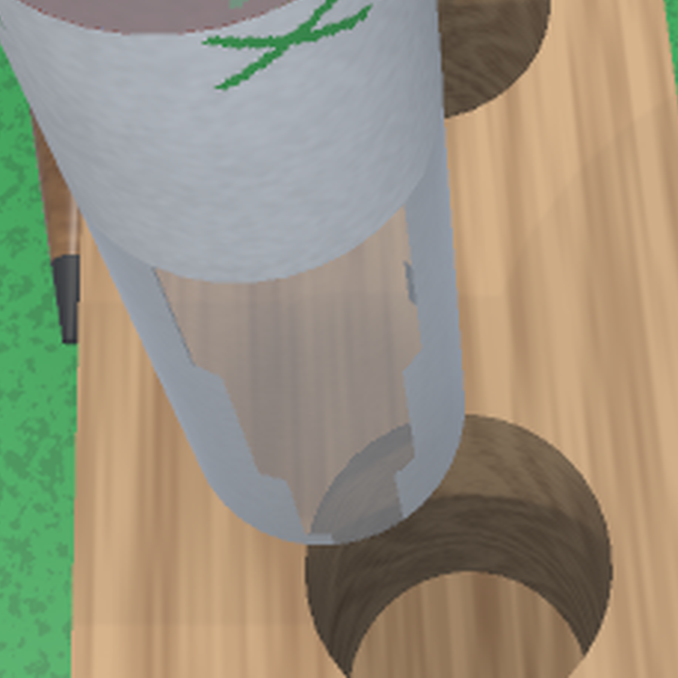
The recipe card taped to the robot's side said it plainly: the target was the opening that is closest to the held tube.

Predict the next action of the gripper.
Move the held tube 7 mm right and 11 mm towards the camera. Then slide it straight in.
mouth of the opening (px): (458, 563)
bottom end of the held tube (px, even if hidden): (329, 412)
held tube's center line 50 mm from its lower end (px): (242, 77)
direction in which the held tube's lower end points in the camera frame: [0.01, 0.50, 0.87]
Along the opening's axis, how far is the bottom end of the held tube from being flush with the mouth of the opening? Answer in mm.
Unclear from nearly end-on: about 0 to 13 mm. A look from the side would help.
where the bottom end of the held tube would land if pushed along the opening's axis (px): (330, 418)
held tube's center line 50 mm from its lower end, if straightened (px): (248, 70)
